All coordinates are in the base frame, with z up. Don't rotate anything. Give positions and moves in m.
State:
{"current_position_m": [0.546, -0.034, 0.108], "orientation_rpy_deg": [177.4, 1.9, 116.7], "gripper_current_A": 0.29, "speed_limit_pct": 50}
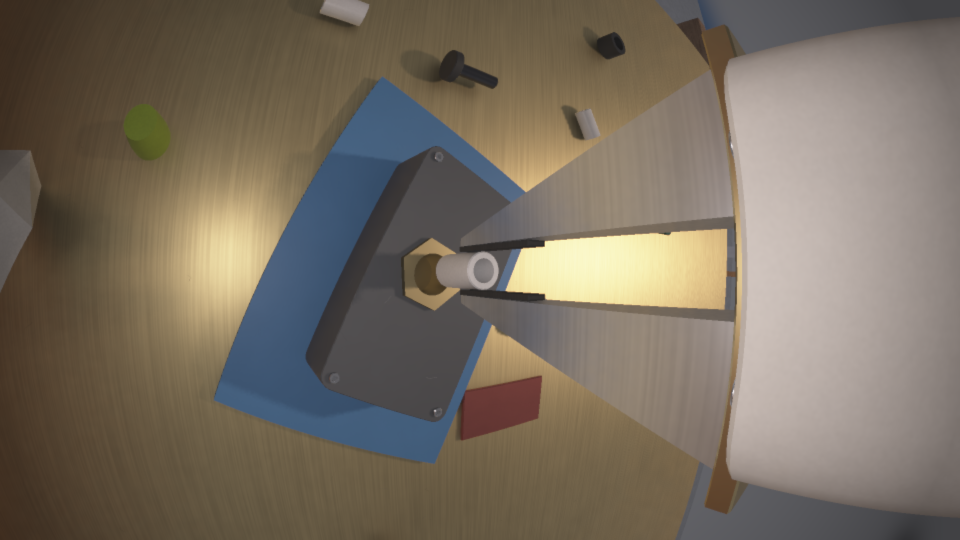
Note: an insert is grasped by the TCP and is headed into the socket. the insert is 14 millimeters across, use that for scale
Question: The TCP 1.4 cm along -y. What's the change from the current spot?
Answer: [0.000, -0.014, 0.000]

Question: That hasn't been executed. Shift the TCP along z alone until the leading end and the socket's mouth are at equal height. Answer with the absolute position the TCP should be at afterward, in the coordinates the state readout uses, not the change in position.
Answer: [0.546, -0.034, 0.102]
